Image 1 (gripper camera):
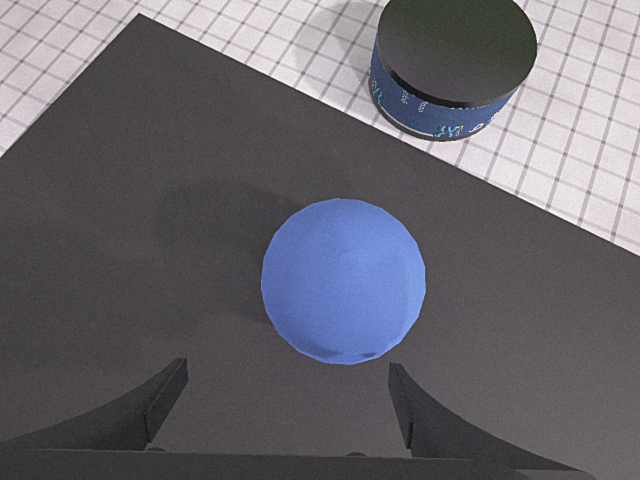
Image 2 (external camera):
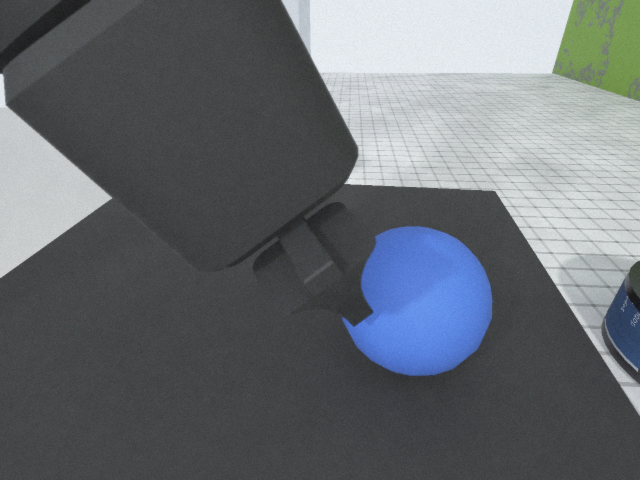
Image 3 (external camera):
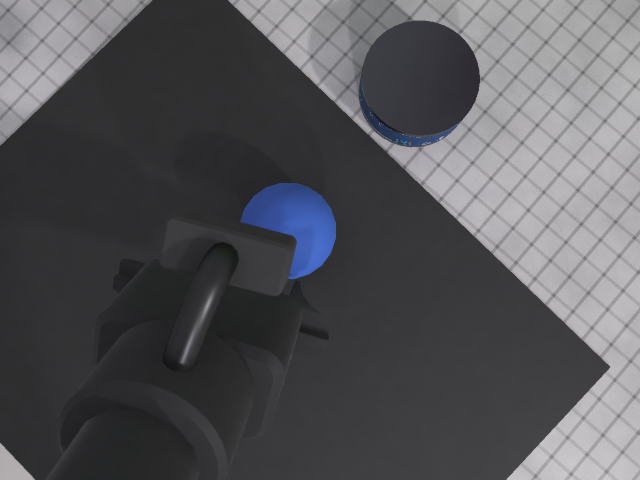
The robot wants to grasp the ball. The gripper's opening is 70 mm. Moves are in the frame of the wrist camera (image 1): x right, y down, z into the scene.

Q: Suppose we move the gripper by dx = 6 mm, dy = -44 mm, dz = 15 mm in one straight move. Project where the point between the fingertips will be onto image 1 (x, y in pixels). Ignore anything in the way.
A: (307, 243)

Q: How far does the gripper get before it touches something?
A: About 9 mm

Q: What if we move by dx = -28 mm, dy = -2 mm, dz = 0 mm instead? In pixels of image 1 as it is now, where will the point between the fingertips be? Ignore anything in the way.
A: (206, 366)

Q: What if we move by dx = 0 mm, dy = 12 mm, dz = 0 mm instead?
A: (288, 407)

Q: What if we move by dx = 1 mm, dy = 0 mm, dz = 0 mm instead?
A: (290, 371)

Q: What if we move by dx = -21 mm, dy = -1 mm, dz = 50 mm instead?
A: (254, 330)

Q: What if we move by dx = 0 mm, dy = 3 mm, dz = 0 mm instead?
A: (288, 380)

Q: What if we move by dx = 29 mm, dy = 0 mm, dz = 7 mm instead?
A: (367, 364)

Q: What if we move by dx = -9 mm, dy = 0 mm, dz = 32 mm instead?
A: (275, 343)
